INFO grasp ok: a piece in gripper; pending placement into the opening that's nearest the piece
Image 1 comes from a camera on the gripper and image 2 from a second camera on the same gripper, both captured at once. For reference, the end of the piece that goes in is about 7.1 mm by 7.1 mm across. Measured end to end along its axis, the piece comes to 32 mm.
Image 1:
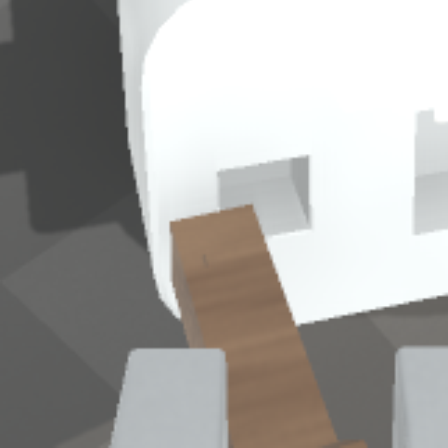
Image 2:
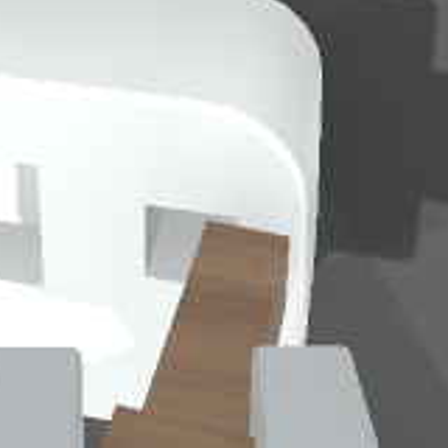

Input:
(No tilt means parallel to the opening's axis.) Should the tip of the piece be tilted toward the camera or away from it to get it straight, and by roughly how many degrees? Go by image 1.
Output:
Away from the camera, 7°
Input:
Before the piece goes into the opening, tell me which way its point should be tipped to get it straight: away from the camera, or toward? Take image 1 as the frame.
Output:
Away
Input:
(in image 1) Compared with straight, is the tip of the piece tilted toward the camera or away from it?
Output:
The tip is tilted 7° toward the camera.
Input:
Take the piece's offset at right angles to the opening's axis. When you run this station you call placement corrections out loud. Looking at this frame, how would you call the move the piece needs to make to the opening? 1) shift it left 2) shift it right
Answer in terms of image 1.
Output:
2
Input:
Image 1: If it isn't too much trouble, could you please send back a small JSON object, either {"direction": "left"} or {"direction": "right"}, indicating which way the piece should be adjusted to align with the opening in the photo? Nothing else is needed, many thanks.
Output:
{"direction": "right"}
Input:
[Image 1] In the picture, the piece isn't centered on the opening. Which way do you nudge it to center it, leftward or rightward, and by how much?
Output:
Rightward, 5.4 mm
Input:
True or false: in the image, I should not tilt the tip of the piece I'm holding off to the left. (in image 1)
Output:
True
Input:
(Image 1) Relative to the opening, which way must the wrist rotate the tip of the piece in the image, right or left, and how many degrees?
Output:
Right, 2 degrees
